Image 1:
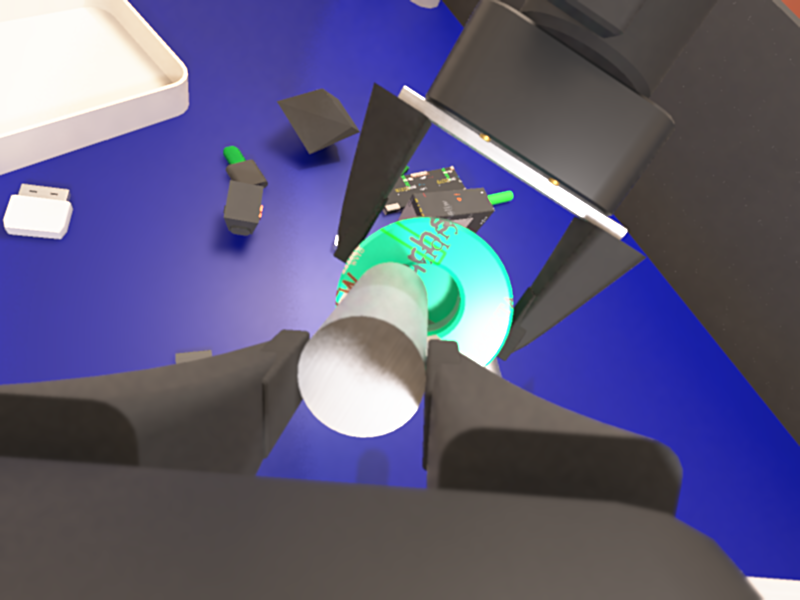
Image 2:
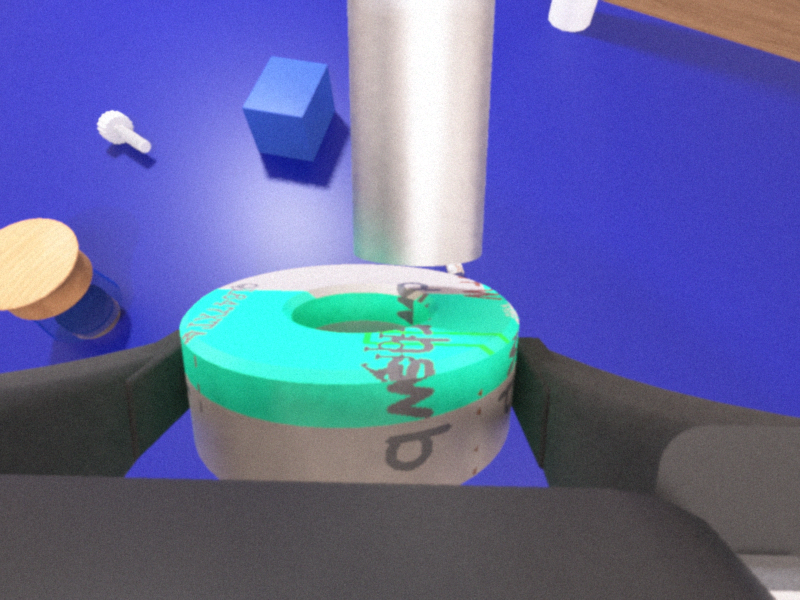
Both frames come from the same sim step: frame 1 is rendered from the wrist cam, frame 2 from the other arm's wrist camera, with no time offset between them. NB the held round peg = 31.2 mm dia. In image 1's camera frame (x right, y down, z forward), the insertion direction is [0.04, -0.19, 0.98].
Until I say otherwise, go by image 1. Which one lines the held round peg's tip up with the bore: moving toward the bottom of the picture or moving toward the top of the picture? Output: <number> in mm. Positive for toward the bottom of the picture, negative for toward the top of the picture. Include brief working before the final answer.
Leading end at (390, 299), bore at (423, 301)
Gap along the axis ≈ 12.6 mm
Pushed straight in, it lands at (393, 293)
Its miss has a component of 7.8 px toward the top of the picture
Scale that way ≈ 2.19 px/mm
Offset = 7.8 / 2.19 = 3.6 mm
Answer: 3.6
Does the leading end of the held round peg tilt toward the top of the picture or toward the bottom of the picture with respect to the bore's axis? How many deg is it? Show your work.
Leading end at (390, 299)
50 mm back along its center line: (378, 333)
If it were straight, that would be at (378, 330)
The difference has a component of 3.0 px toward the bottom of the picture
At about 3.03 px/mm, that's 3.0 / 3.03 = 1.0 mm
Its back end leans asin(1.0 / 50) = 1° that way, so its leading end points toward the top of the picture
Answer: 1 degree up
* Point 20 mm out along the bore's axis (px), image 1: (422, 311)
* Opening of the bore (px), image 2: (361, 304)
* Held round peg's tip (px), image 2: (417, 251)
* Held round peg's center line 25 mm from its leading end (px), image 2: (418, 144)
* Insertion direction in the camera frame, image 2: [-0.02, 0.95, 0.30]
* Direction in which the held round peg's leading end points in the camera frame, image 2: [-0.01, 0.96, 0.28]
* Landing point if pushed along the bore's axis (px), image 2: (416, 300)
